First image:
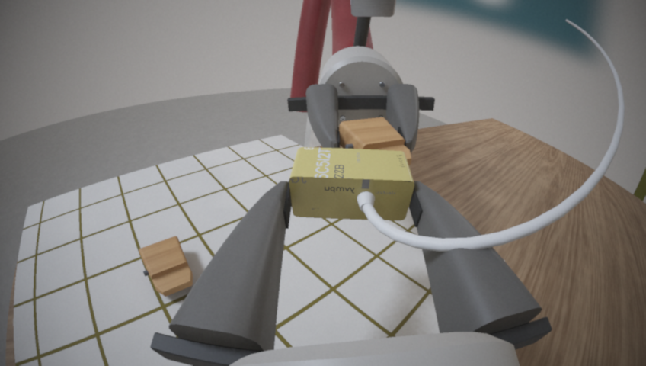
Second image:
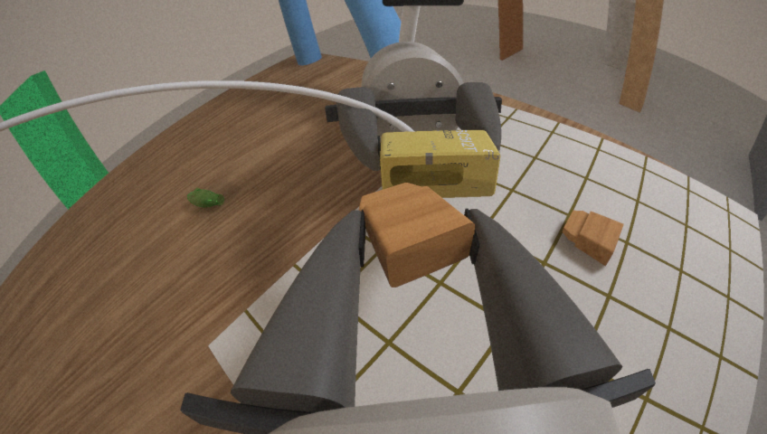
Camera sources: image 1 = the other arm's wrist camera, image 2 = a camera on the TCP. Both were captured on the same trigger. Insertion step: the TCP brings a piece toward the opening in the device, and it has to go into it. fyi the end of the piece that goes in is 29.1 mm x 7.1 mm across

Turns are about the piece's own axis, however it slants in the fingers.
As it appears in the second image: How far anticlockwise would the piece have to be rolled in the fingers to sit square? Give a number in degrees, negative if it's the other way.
-5
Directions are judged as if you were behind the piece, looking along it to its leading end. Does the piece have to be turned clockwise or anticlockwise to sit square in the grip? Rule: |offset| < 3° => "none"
Clockwise
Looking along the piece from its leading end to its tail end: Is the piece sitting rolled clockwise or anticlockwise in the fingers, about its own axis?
Clockwise
